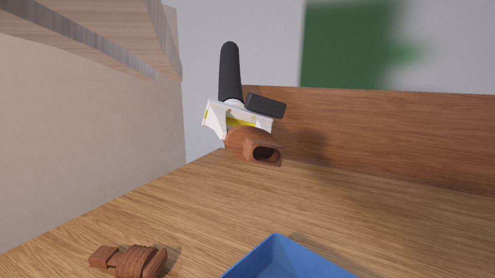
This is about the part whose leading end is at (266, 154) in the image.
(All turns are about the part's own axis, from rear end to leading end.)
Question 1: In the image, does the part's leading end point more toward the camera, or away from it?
toward
